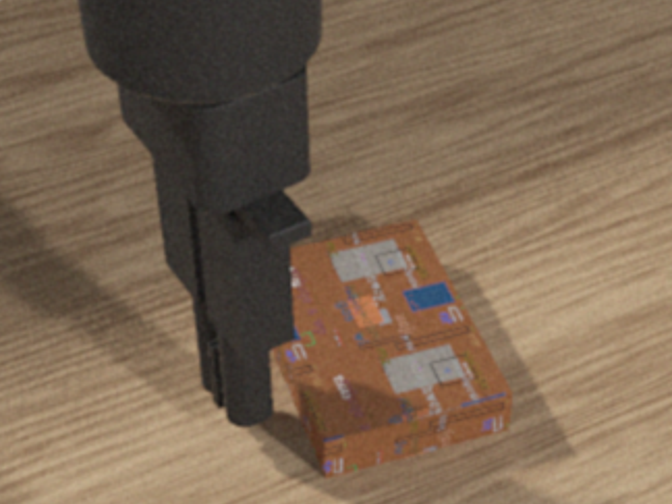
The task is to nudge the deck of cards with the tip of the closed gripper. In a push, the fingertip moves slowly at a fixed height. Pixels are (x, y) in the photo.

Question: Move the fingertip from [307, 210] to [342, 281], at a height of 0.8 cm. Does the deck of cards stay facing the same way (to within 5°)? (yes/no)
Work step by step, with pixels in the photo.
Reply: In the photo, it goes mostly down.
The center of mass is at [373, 341].
The push's line passes through the center of mass.
Pushing down, through the center of mass, slides it with almost no turn.
Answer: yes
